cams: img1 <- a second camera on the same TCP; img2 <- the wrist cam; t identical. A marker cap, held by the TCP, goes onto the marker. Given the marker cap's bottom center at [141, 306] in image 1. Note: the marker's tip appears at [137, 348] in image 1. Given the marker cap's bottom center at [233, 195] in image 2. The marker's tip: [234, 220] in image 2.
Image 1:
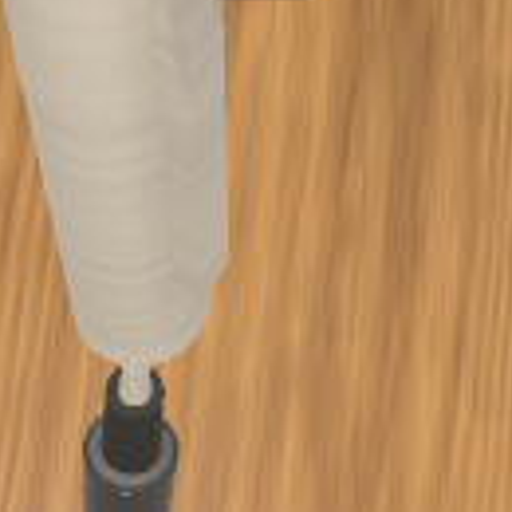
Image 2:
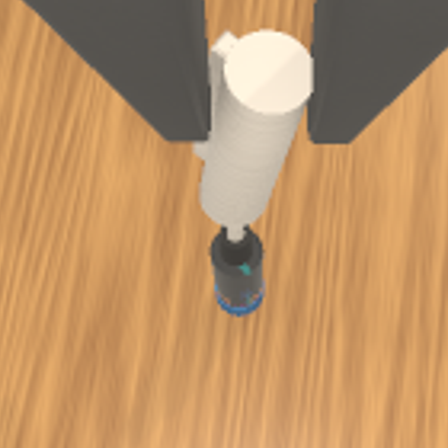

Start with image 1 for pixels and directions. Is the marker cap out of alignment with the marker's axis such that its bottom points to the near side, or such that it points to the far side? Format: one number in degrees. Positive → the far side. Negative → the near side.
0.6

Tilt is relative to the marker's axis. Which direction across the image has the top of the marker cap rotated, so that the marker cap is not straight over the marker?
Left

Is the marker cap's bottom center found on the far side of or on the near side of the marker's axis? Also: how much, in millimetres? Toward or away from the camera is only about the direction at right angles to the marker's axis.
near side, 1.6 mm

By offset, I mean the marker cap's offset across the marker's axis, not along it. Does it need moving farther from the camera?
Yes.
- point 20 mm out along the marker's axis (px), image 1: [147, 202]
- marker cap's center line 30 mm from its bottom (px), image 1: [103, 25]
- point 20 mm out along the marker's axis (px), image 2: [231, 181]
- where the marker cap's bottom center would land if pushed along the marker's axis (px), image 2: [234, 211]
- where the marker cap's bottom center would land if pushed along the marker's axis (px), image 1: [137, 363]

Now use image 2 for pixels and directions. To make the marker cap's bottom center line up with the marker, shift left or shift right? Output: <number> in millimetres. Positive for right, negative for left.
-0.1
